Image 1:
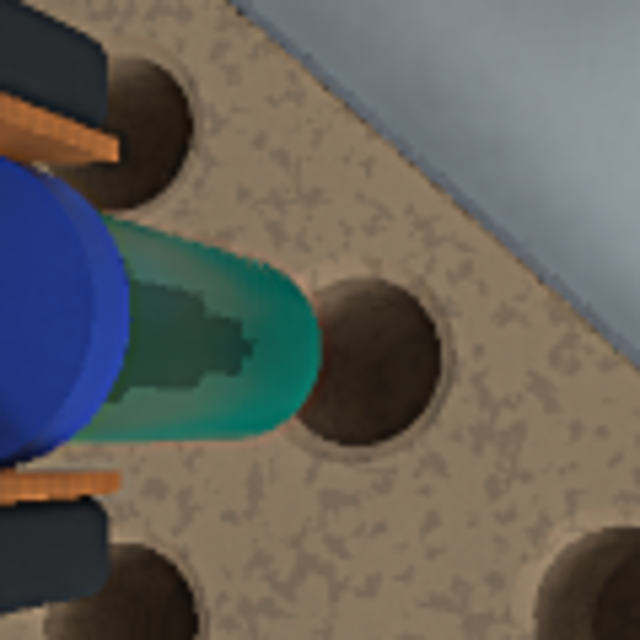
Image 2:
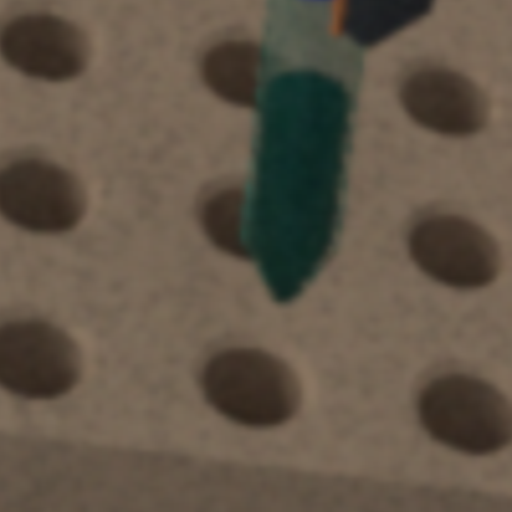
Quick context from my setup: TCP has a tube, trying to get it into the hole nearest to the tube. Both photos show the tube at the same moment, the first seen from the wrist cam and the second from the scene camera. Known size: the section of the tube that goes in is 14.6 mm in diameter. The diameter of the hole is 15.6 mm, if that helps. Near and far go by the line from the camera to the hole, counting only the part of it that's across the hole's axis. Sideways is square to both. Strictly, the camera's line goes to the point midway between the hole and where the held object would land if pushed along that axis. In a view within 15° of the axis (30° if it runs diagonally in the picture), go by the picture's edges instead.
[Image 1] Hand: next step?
Swing the tube's back end 4° up in the image and 6° away from the camera, pivoting on its tip. Move the tube 2.6 mm up in the image and 2.3 mm toward the camera. Then guide it straight in.
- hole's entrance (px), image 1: (353, 358)
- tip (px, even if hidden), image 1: (270, 353)
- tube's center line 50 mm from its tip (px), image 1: (78, 327)
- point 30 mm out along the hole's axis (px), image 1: (247, 307)
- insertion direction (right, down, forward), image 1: [0.44, 0.09, 0.89]
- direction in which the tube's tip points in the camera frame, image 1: [0.38, -0.01, 0.93]
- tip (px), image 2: (283, 299)
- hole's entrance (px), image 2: (255, 379)
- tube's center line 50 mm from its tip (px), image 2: (313, 49)
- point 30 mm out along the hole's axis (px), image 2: (296, 242)
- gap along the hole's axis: 14.5 mm
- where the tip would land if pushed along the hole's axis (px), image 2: (263, 364)
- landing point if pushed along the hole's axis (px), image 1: (320, 375)
